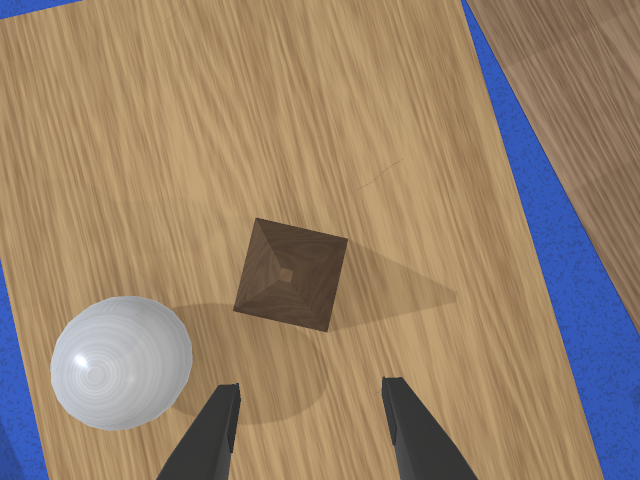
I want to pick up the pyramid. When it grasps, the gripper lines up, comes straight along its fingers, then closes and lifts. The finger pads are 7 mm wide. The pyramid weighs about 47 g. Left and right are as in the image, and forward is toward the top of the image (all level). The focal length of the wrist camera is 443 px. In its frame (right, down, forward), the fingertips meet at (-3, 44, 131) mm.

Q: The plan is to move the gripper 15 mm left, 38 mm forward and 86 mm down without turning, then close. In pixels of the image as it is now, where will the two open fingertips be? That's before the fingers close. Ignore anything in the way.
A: (237, 266) and (322, 263)

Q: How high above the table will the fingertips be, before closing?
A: 48 mm

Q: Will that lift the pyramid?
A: Yes

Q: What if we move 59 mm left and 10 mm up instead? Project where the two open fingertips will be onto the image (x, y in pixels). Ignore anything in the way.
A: (12, 403) and (170, 396)

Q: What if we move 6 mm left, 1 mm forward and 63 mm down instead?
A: (248, 350) and (344, 346)

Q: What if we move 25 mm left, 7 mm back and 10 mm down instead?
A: (165, 404) and (299, 398)
